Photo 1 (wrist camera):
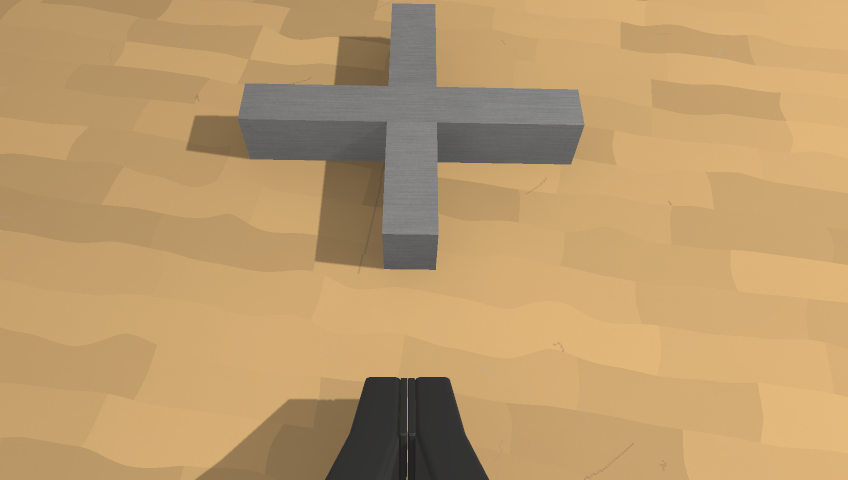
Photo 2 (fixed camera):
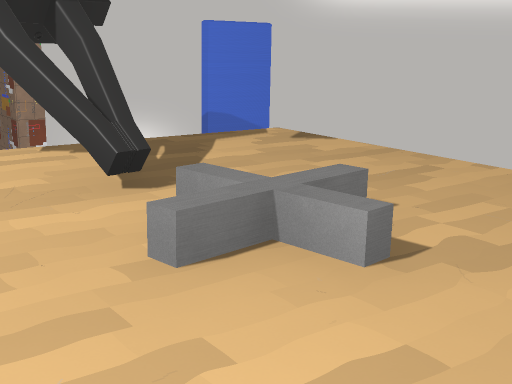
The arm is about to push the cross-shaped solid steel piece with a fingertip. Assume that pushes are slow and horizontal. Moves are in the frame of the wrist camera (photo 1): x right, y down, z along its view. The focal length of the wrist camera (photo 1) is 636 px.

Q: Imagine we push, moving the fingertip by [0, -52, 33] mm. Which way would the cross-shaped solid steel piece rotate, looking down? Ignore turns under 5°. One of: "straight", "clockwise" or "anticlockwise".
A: straight

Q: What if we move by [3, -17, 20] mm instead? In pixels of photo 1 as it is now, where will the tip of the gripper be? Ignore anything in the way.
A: [420, 322]

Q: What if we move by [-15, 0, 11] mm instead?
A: [349, 394]

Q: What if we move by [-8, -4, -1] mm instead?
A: [373, 391]
